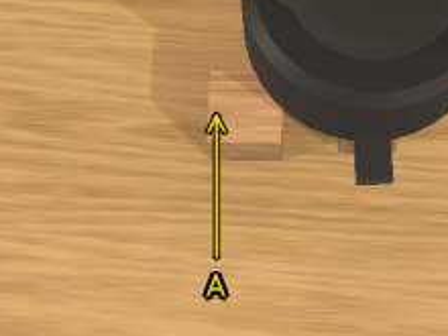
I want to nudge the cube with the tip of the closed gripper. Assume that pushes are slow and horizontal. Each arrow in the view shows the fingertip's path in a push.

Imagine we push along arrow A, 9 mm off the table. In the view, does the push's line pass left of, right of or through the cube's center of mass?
Left of it

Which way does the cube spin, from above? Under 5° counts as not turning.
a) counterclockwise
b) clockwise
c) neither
b
